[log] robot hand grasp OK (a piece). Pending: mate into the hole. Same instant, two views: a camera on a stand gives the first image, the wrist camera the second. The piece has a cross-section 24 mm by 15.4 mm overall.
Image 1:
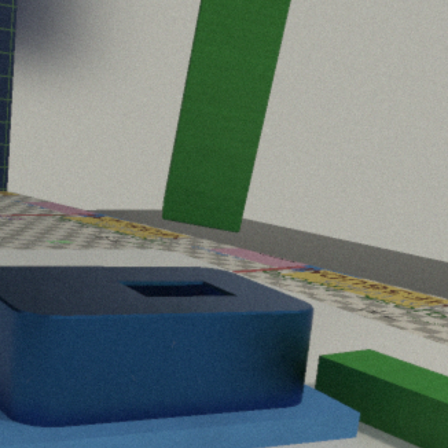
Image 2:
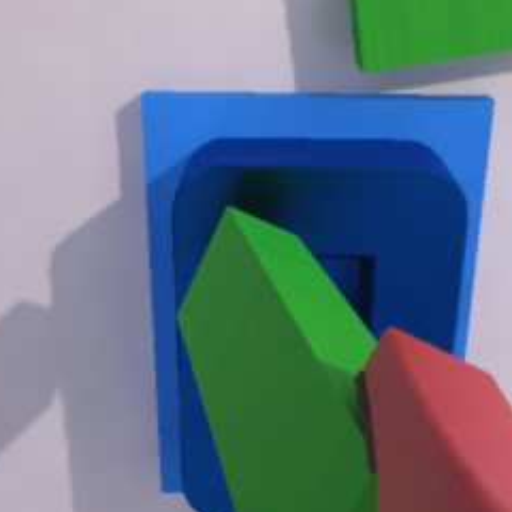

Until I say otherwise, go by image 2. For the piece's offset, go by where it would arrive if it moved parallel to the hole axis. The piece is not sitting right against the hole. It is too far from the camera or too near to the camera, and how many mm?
Too near to the camera, by 17 mm.
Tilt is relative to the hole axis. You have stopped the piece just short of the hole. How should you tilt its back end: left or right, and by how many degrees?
Left, 12°
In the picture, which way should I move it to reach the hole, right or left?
right
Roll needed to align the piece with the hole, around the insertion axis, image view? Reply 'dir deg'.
ccw 26
